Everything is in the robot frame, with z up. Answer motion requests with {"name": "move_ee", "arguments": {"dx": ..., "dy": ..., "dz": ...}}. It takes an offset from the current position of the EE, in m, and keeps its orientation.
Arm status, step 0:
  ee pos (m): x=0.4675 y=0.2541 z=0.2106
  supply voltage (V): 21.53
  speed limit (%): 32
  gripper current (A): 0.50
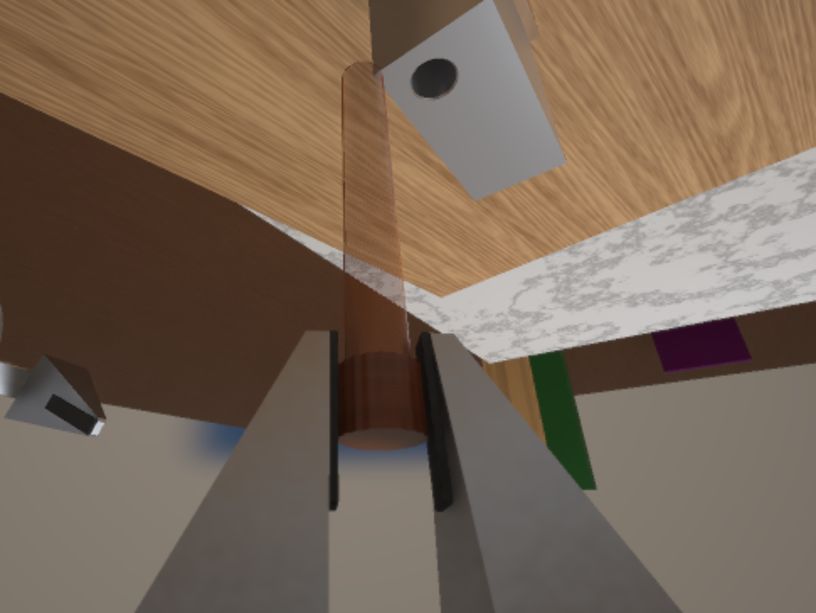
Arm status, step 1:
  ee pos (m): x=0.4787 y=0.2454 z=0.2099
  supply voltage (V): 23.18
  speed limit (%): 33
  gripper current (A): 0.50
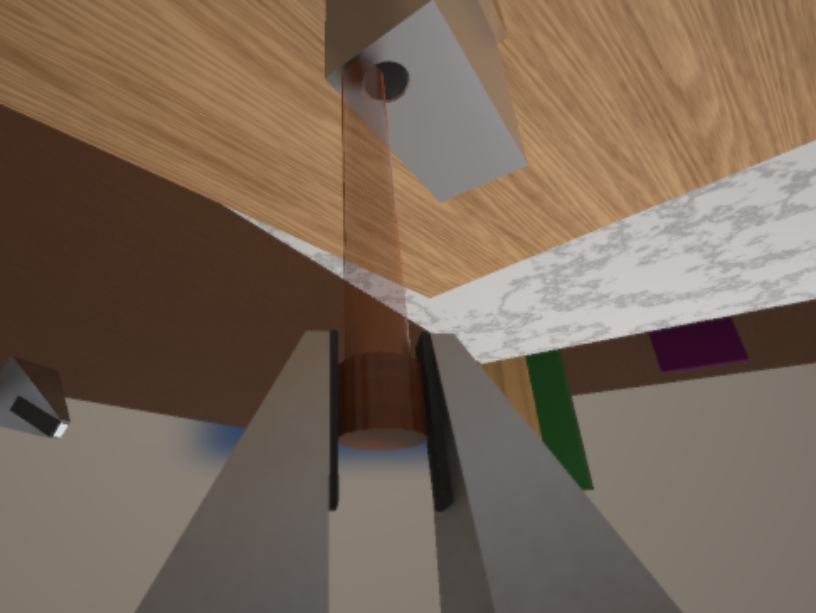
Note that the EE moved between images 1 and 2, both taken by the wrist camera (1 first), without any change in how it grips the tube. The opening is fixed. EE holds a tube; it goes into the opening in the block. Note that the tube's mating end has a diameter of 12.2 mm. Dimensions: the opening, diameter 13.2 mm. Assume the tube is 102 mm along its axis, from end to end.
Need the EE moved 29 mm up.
{"name": "move_ee", "arguments": {"dx": 0.0000, "dy": 0.0000, "dz": 0.0290}}
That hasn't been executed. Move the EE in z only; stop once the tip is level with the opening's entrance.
{"name": "move_ee", "arguments": {"dx": 0.0000, "dy": 0.0000, "dz": -0.0017}}
